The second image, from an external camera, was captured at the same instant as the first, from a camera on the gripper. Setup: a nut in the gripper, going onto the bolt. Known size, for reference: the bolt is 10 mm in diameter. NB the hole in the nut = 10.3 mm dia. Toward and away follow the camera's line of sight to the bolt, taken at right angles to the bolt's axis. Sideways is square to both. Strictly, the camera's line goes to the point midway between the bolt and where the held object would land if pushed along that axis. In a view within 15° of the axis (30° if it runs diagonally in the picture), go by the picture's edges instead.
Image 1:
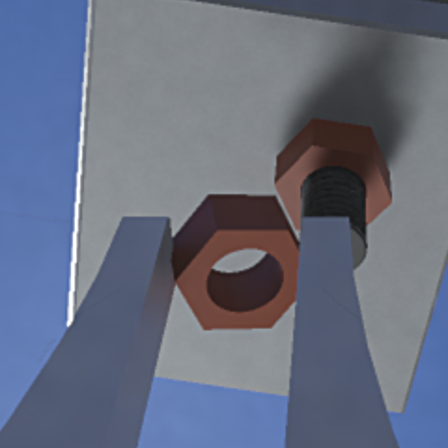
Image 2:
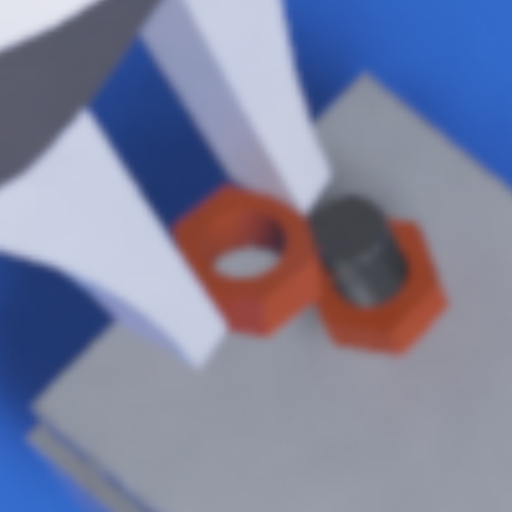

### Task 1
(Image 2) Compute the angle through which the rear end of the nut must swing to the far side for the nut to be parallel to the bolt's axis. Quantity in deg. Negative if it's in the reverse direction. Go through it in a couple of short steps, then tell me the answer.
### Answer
Leading end at (249, 282)
10 mm back along its center line: (243, 235)
If it were straight, that would be at (231, 250)
The difference has a component of 9.3 px to the far side
At about 7.29 px/mm, that's 9.3 / 7.29 = 1.3 mm
Its rear end leans asin(1.3 / 10) = 7° that way, so its leading end points to the near side
Answer: -7

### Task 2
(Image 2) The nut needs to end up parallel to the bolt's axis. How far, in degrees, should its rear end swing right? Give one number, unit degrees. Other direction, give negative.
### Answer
-12

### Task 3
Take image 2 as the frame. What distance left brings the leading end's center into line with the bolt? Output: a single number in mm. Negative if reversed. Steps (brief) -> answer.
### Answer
Leading end at (249, 282), bolt at (348, 228)
Gap along the axis ≈ 4.6 mm
Pushed straight on, it lands at (257, 296)
Its miss has a component of 112.4 px left
Scale that way ≈ 7.98 px/mm
Offset = 112.4 / 7.98 = 14.1 mm
Answer: -14.1

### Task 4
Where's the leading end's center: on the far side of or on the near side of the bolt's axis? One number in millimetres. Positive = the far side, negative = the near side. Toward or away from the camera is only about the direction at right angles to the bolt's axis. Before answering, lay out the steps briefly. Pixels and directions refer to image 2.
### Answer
Image 2: leading end at (249, 282), bolt at (348, 228)
Image 1: leading end at (234, 242), bolt at (333, 250)
Let g be the gap along the axis, d the offset away from image 2's camera, and s the offset to the right in image 2
s ≈ -14.1 mm
In image 2 it looks -0.8 mm out along the axis: 0.45 g + 0.89 d + 0.03 s = -0.8
In image 1 it looks -0.9 mm out along the axis: 0.62 g - 0.68 d + 0.4 s = -0.9
Solving: g = 4.6 mm, d = -2.8 mm
Answer: -2.8
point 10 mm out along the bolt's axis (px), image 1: (333, 296)
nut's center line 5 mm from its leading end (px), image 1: (240, 264)
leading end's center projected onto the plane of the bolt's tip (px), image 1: (237, 222)

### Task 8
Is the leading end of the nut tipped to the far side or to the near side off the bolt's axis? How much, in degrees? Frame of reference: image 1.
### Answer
1° to the far side

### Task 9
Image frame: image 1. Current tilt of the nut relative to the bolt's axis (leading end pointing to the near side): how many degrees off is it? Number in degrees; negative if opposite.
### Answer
-1
